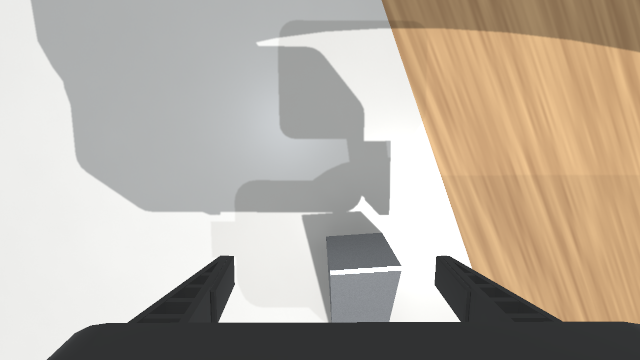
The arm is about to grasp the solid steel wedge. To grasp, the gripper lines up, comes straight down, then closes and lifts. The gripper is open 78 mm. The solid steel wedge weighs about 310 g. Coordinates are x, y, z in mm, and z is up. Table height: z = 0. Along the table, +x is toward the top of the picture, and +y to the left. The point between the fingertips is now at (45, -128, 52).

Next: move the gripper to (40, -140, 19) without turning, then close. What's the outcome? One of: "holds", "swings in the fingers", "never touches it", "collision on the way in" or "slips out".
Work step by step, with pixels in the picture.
Open fingertips: (274, 251) and (437, 251)
Their height above the table: 19 mm
Way in: clear.
The fingers overlap it by 25 mm from their tips.
Width at the pads: 29 mm
Once gripped, the pads press on it head-on.
Weight: about 310 g
Center of mass: (359, 282), 18 mm horizontally from the middle of where it's gripped
The pads can hold that.
Answer: holds
